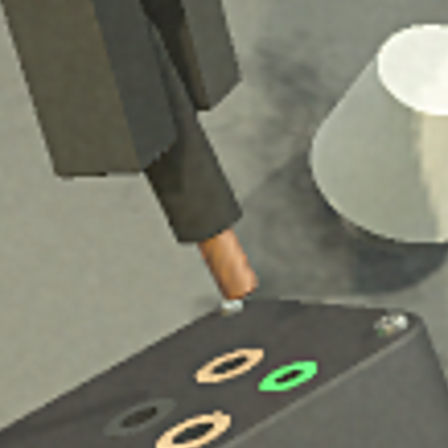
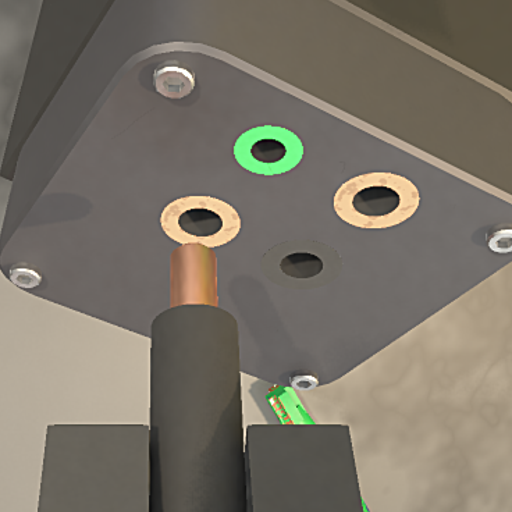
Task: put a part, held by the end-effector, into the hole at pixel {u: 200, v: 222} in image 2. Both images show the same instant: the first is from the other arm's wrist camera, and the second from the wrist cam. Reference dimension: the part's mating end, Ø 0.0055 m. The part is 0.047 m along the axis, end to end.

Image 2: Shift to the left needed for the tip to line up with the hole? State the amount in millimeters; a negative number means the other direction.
-0.6
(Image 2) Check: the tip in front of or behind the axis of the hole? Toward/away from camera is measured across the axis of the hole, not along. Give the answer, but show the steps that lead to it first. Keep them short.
Image 2: tip at (192, 252), hole at (200, 222)
Image 1: tip at (242, 294), hole at (229, 365)
Let g be the gap along the axis, d the offset away from image 2's camera, and s the offset to the right in image 2
s ≈ -0.6 mm
In image 2 it looks 3.7 mm out along the axis: 0.77 g + 0.64 d = 3.7
In image 1 it looks 5.6 mm across the axis (right is positive): -0.79 d - 0.62 s = 5.6
Solving: g = 10.3 mm, d = -6.6 mm
=> in front
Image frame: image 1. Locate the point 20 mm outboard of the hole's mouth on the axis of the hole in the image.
(178, 242)
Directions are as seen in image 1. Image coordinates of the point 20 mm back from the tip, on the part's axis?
(183, 170)
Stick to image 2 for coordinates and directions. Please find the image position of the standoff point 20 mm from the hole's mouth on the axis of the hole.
(189, 350)
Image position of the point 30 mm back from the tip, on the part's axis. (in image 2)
(197, 483)
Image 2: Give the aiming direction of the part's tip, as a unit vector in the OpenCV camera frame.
[0.00, -0.81, 0.58]
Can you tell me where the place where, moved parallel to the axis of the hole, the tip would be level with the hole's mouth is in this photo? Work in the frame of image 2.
(198, 188)
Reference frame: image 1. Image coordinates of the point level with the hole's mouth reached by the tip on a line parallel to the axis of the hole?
(268, 357)
